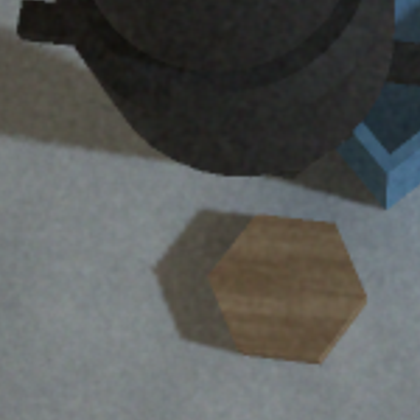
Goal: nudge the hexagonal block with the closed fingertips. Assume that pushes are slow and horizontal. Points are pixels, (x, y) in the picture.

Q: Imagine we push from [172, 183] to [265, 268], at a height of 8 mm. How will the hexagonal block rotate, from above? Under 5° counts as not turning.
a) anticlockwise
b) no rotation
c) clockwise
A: b
